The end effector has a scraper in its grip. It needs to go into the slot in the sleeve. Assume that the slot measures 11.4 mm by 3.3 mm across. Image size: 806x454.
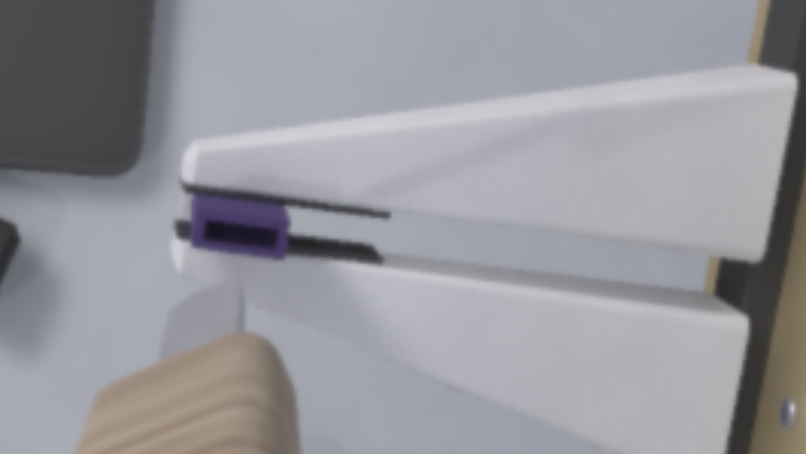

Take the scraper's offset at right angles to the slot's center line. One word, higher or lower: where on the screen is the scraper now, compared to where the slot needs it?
lower
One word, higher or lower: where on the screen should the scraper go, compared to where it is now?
higher
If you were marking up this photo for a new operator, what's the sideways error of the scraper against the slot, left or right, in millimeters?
Left, 5.1 mm
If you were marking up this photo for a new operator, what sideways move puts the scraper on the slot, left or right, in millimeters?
Right, 5.1 mm
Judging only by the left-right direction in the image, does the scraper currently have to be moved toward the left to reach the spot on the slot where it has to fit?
No
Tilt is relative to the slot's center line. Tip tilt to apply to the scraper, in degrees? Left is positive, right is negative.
+2.7°
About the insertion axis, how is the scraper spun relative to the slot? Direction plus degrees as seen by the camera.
CCW 31.7°
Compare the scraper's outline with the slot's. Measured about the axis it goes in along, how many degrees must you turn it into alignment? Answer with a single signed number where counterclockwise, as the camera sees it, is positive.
-31.7 degrees
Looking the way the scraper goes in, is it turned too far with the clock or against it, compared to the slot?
Against it
